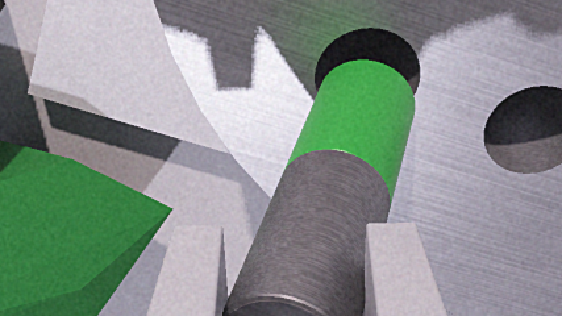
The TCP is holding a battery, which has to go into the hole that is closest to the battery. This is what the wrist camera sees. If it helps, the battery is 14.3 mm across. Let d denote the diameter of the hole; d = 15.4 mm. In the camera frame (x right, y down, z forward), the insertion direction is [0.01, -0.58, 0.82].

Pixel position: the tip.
(366, 102)
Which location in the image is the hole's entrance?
(367, 77)
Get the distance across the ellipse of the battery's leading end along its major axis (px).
98 px
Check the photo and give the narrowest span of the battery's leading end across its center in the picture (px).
83 px
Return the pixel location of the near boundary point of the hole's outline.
(359, 28)
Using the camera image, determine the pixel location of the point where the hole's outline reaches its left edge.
(315, 86)
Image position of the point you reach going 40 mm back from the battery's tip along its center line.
(304, 283)
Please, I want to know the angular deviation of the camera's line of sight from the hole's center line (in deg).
28 degrees
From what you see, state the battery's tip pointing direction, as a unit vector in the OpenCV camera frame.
[0.26, -0.59, 0.76]
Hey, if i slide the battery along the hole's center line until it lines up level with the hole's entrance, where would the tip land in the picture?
(365, 96)
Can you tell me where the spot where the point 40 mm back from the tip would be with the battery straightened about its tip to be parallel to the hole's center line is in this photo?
(394, 279)
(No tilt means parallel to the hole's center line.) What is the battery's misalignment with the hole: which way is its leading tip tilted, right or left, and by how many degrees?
Right, 14 degrees
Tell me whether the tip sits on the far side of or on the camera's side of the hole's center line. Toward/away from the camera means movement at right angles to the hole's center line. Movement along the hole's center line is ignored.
Far side
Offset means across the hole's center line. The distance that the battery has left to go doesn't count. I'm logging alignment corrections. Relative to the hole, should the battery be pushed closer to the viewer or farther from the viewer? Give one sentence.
It should be pushed closer to the viewer.
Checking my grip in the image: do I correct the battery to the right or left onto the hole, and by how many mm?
Right, 1 mm
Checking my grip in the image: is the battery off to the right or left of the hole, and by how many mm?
Left, 1 mm
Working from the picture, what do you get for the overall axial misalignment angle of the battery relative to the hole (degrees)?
14 degrees
